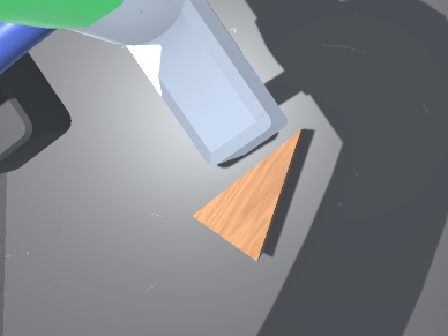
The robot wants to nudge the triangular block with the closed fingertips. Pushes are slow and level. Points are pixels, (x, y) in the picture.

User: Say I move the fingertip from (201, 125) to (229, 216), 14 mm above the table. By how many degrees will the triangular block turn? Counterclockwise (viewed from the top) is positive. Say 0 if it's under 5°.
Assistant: 32
